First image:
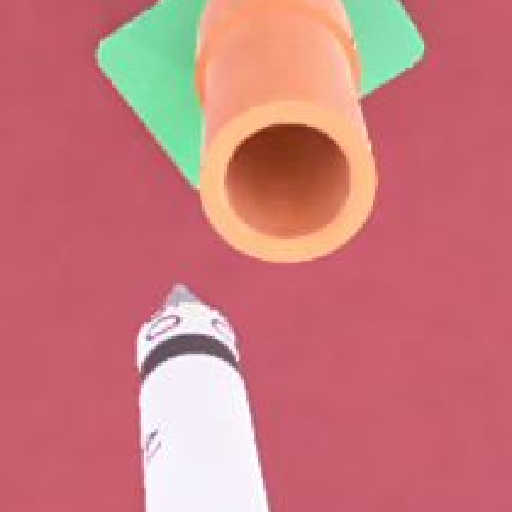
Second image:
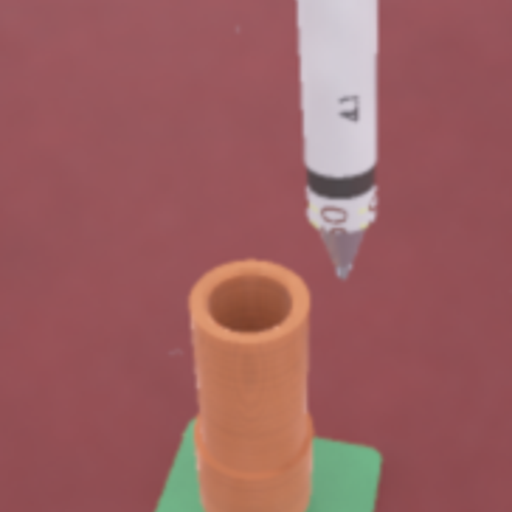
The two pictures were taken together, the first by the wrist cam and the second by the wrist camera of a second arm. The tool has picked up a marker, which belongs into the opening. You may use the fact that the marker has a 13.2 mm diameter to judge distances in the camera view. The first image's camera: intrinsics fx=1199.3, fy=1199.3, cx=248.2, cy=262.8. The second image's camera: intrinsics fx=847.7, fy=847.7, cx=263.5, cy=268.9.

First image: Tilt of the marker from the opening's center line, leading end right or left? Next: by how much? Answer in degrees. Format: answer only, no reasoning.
5.8° left
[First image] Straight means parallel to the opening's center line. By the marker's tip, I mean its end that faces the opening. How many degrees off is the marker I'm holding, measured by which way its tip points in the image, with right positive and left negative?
-5.8°
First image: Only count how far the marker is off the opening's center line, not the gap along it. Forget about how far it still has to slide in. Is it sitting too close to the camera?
No
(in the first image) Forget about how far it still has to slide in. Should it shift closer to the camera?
Yes
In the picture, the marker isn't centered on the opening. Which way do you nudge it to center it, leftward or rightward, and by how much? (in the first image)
Rightward, 16.2 mm
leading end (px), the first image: [178, 287]
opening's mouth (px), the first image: [288, 184]
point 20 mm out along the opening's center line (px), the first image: [294, 246]
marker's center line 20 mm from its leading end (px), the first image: [188, 362]
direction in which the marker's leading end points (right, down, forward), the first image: [-0.11, -0.48, 0.87]
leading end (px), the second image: [343, 277]
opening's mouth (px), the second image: [249, 299]
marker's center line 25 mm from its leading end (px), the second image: [340, 173]
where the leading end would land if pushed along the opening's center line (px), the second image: [341, 311]
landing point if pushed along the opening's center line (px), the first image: [181, 256]
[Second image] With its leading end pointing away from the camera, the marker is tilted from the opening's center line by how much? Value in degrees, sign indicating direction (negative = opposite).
-4.4
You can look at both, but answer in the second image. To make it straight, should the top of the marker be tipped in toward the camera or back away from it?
It should be tipped 4.4 degrees in toward the camera.
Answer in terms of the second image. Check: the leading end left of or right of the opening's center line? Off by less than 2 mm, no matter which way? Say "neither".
right
